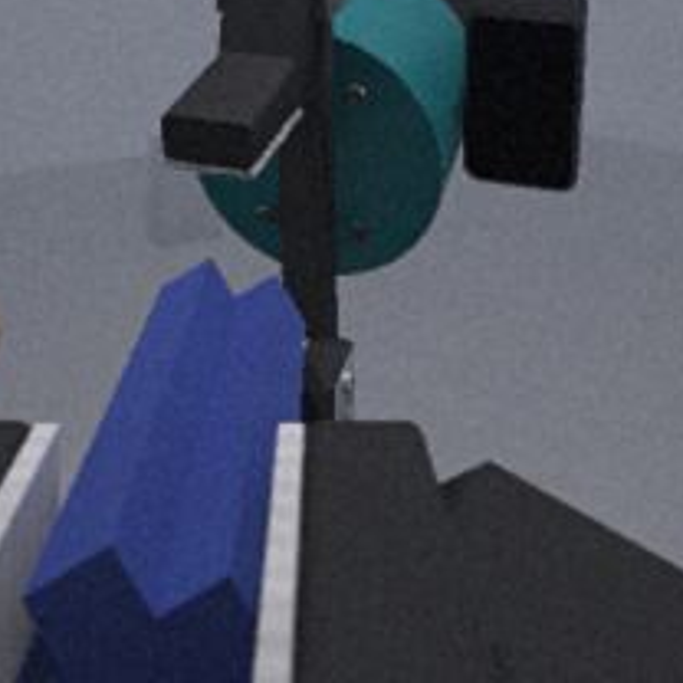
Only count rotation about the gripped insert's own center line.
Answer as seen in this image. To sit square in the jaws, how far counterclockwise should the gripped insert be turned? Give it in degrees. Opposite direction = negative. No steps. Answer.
-31
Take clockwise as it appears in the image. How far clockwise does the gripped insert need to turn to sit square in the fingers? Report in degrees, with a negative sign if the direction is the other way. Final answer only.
+31
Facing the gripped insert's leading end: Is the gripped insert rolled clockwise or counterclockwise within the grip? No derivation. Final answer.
clockwise
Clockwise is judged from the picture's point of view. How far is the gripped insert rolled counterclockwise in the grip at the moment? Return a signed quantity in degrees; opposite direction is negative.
+31
